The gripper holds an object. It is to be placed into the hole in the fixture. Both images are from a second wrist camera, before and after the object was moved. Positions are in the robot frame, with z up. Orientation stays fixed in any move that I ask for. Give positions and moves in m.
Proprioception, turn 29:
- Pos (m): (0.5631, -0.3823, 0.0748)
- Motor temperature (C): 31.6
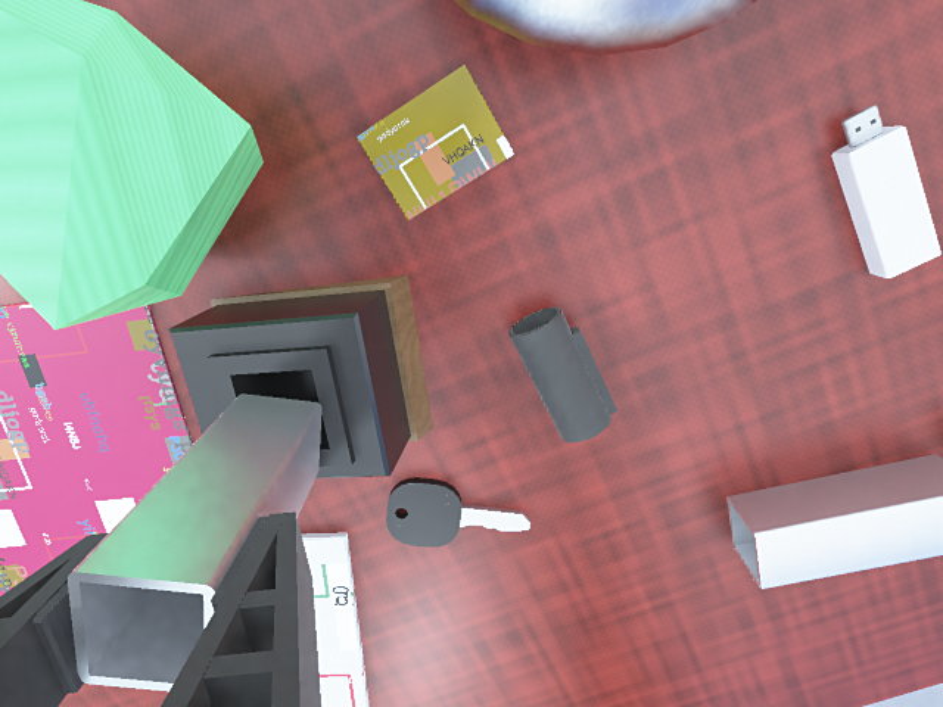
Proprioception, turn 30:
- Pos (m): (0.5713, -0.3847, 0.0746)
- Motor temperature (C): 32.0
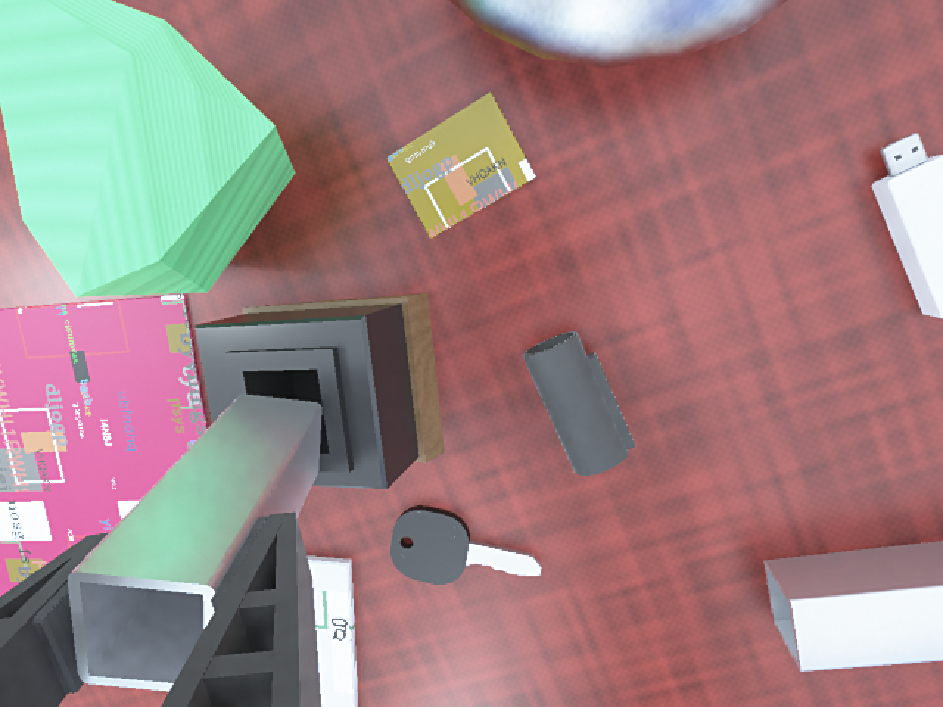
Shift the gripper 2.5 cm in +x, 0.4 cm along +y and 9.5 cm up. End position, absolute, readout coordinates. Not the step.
(0.5963, -0.3807, 0.1696)

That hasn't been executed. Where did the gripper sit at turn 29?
(0.5631, -0.3823, 0.0748)
